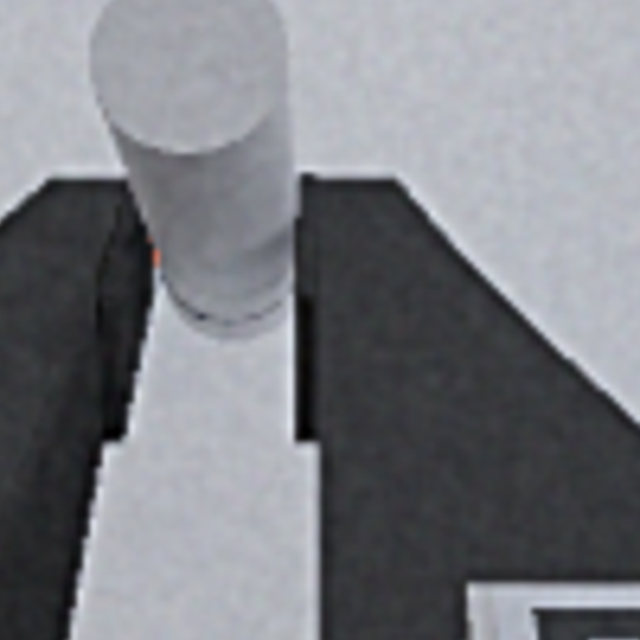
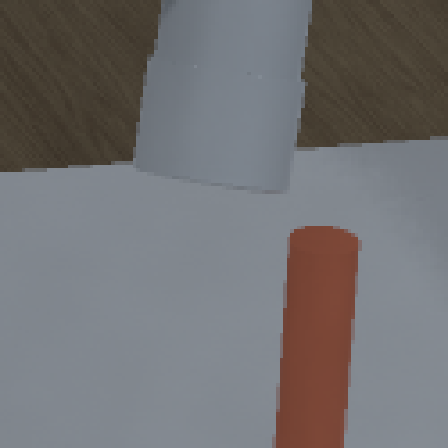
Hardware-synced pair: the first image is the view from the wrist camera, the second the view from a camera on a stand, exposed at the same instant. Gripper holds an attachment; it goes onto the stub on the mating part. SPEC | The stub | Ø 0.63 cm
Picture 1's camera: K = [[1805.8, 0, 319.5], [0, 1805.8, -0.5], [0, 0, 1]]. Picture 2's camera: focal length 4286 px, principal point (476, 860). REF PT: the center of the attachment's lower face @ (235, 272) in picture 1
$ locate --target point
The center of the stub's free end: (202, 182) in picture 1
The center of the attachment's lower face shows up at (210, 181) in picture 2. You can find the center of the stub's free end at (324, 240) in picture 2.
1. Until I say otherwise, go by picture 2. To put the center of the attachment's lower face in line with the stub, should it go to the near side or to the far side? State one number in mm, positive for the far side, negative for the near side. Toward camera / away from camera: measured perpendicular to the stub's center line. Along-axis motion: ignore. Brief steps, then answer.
Picture 2: leading end at (210, 181), stub at (324, 240)
Picture 1: leading end at (235, 272), stub at (202, 182)
Let g be the gap along the axis, d the offset away from picture 2's camera, and s the offset to the right in picture 2
s ≈ -10.4 mm
In picture 2 it looks 4.3 mm out along the axis: 0.91 g + 0.41 d + 0.01 s = 4.3
In picture 1 it looks -3.8 mm out along the axis: 0.42 g - 0.83 d + 0.38 s = -3.8
Solving: g = 4.0 mm, d = 1.8 mm
=> -1.8

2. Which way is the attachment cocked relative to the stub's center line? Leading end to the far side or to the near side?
Near side

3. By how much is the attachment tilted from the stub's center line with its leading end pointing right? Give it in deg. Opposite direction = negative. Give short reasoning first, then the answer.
Leading end at (210, 181)
10 mm back along its center line: (227, 67)
If it were straight, that would be at (216, 74)
The difference has a component of 9.9 px right
At about 11.5 px/mm, that's 9.9 / 11.5 = 0.9 mm
Its back end leans asin(0.9 / 10) = 5° that way, so its leading end points left
=> -5

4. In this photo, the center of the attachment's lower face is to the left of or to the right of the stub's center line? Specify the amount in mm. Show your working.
Leading end at (210, 181), stub at (324, 240)
Gap along the axis ≈ 4.0 mm
Pushed straight on, it lands at (207, 222)
Its miss has a component of 117.4 px left
Scale that way ≈ 11.33 px/mm
Offset = 117.4 / 11.33 = 10.4 mm
=> Left, 10.4 mm
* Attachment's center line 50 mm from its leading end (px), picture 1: (204, 129)
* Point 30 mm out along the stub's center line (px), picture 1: (305, 82)
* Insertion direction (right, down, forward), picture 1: [-0.36, 0.38, 0.85]
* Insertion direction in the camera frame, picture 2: [-0.09, 0.84, 0.54]
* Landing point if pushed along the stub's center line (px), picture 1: (222, 282)

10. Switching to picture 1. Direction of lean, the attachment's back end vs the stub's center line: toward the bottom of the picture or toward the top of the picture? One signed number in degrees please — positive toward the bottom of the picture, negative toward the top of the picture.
4

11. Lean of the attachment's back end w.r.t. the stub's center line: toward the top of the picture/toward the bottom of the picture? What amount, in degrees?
Down, 4°

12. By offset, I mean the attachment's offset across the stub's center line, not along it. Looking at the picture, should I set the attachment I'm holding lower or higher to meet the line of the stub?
higher
